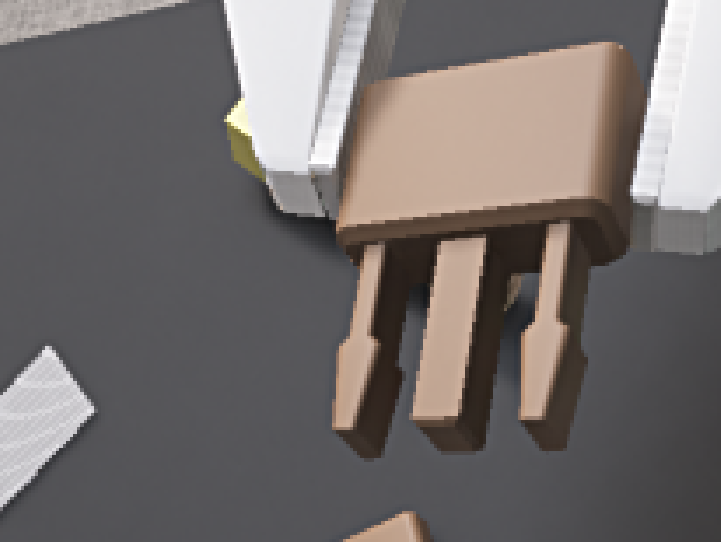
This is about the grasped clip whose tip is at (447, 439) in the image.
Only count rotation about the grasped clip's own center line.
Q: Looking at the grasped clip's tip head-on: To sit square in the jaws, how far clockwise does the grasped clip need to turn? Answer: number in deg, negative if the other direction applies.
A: 15.0
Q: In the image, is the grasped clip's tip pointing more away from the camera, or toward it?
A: Toward
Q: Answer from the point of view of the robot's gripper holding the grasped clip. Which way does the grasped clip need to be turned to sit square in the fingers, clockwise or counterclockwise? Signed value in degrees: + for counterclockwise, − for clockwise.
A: 15.0
